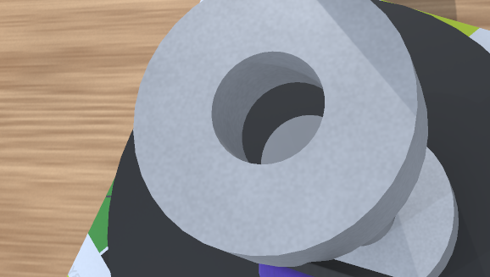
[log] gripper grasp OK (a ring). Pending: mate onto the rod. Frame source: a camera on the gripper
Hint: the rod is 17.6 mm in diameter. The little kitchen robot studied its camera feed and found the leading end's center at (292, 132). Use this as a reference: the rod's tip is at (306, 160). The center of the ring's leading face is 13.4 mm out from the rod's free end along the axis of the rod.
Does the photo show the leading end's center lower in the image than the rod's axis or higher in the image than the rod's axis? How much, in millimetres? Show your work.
Leading end at (292, 132), rod at (306, 160)
Gap along the axis ≈ 13.4 mm
Pushed straight on, it lands at (312, 152)
Its miss has a component of 7.5 px up in the image
Scale that way ≈ 5.21 px/mm
Offset = 7.5 / 5.21 = 1.4 mm
So: 1.4 mm higher
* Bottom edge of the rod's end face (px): (307, 207)
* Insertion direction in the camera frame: [0.33, 0.29, 0.90]
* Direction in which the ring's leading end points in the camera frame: [0.32, 0.29, 0.90]
